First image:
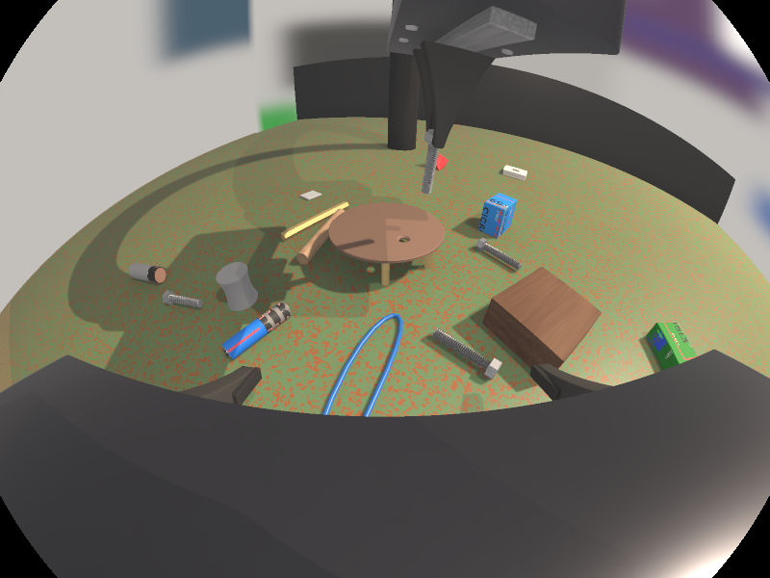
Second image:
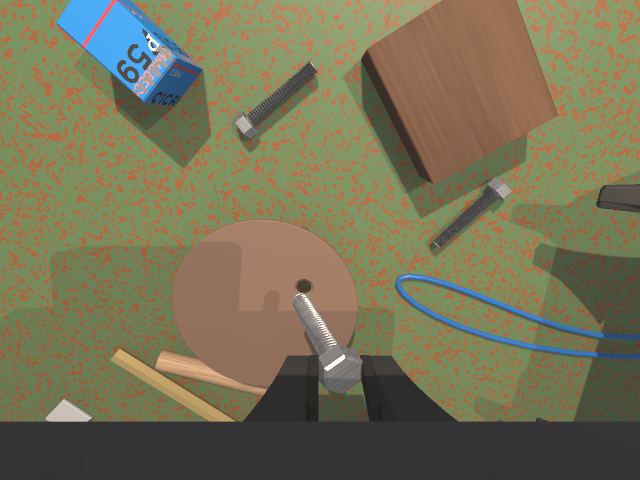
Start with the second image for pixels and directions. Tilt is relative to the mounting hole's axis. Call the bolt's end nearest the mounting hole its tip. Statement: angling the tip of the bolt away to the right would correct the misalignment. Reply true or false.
true
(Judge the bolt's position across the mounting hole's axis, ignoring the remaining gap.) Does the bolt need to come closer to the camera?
No.
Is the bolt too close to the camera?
Yes.
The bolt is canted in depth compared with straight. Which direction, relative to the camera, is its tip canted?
Away from the camera
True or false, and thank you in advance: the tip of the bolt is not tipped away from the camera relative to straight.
False
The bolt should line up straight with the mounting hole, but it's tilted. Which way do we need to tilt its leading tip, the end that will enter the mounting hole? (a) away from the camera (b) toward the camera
b
